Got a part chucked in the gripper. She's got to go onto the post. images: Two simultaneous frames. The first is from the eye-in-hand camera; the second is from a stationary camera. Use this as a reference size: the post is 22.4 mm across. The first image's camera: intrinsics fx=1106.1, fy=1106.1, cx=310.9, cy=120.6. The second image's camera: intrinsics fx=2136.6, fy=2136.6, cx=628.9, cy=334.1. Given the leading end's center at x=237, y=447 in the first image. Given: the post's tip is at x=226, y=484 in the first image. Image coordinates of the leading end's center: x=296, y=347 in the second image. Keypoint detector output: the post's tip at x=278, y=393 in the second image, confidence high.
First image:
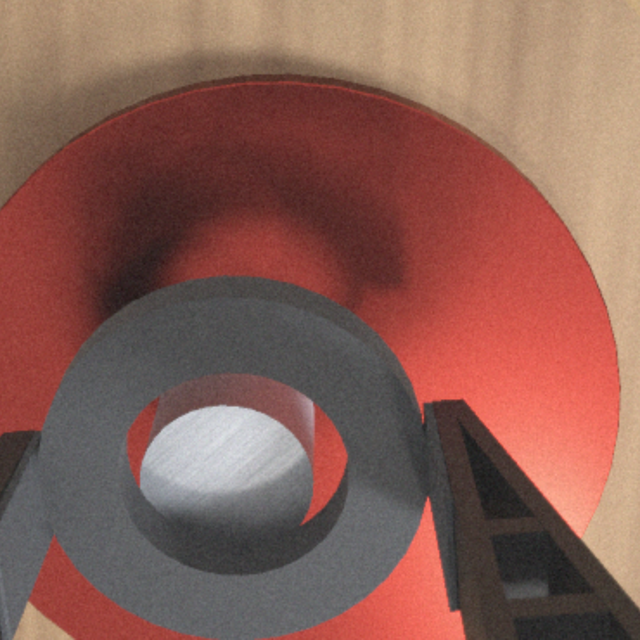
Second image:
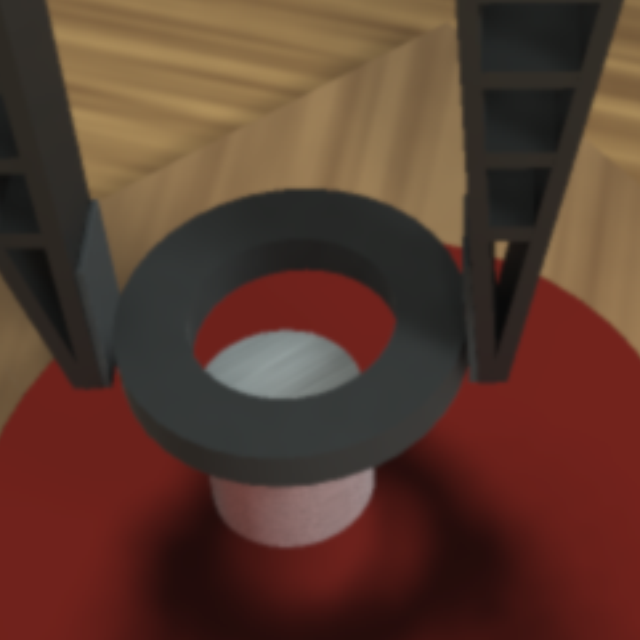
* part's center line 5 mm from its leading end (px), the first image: x=234, y=470
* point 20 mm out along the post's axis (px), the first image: x=212, y=586
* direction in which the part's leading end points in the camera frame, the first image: [0.00, -0.27, 0.96]
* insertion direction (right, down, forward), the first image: [0.00, -0.24, 0.97]
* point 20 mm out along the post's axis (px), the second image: x=261, y=292
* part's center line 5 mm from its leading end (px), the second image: x=292, y=323
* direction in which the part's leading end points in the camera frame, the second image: [-0.01, 0.64, 0.77]
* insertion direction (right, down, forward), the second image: [-0.01, 0.66, 0.75]
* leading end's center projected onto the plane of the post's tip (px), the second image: x=298, y=356
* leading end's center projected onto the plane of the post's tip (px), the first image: x=238, y=438

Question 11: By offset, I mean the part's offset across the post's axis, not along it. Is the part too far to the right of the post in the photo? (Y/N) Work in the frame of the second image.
Y

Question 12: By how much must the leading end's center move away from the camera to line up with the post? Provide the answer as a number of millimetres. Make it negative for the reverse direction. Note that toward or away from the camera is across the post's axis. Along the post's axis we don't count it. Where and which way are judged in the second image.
-6

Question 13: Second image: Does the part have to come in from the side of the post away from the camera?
Yes

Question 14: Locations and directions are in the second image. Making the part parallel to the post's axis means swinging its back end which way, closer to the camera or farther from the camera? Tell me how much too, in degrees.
farther, 2°

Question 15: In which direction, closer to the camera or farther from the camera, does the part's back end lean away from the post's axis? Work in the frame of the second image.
closer
